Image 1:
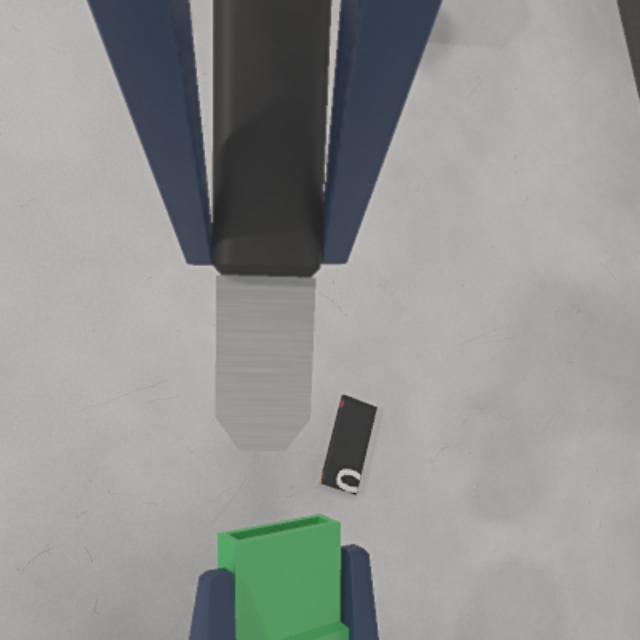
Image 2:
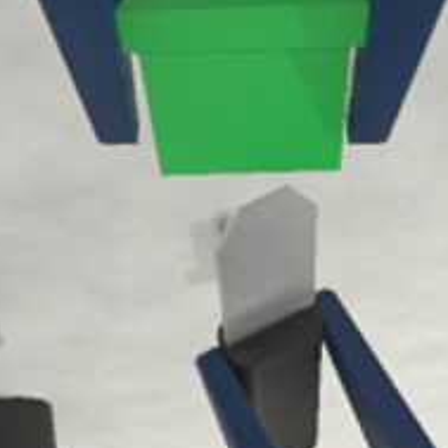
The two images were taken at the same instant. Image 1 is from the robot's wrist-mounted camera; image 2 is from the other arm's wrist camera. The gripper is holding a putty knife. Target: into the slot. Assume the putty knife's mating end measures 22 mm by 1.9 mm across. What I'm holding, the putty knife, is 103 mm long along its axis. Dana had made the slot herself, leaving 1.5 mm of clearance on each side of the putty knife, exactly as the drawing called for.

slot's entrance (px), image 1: (280, 527)
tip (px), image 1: (262, 450)
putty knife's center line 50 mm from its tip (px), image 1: (267, 228)
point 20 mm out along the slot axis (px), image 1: (280, 443)
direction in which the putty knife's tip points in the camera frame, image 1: [-0.03, 0.98, 0.19]
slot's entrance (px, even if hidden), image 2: (250, 153)
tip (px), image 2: (264, 197)
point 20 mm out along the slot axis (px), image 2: (254, 227)
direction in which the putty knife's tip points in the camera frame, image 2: [-0.05, -0.53, -0.85]
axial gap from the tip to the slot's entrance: 18 mm
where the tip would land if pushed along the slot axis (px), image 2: (262, 129)
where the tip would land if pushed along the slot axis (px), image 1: (262, 523)
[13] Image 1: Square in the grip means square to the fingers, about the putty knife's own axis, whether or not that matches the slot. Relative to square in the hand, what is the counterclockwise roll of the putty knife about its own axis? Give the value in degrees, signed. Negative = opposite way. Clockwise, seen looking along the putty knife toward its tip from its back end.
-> +1
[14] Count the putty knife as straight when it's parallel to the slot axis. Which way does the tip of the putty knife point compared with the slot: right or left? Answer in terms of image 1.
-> Left
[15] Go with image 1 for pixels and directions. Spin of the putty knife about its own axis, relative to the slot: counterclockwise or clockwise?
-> clockwise
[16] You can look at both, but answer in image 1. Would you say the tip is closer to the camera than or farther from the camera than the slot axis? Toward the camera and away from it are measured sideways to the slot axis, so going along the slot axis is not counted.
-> farther
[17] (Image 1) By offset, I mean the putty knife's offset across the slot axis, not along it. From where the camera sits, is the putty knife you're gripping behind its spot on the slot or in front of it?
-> Behind
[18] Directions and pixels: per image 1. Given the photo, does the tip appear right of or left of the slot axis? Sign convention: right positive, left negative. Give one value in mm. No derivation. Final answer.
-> -4
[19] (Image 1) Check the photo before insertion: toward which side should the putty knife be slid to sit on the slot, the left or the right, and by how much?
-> The right, 4 mm
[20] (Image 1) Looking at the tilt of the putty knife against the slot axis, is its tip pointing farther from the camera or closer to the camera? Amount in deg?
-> farther, 4°
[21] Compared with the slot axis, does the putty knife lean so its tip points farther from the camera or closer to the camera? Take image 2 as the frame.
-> farther
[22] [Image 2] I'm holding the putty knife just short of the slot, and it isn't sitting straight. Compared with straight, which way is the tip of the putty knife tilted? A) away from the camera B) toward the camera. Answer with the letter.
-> A
